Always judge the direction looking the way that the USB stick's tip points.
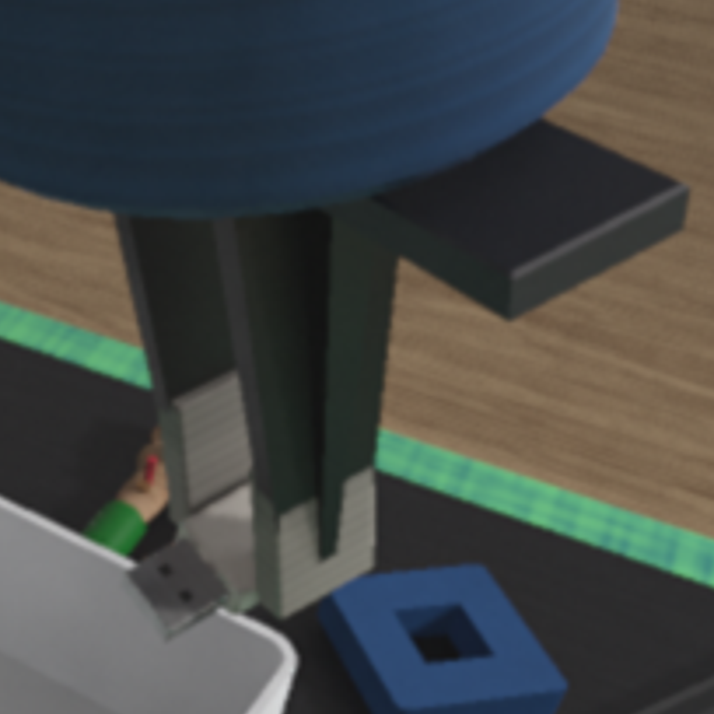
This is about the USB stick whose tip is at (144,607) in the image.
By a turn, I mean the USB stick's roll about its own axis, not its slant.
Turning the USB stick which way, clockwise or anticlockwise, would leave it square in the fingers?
Clockwise

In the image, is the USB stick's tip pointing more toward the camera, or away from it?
Toward
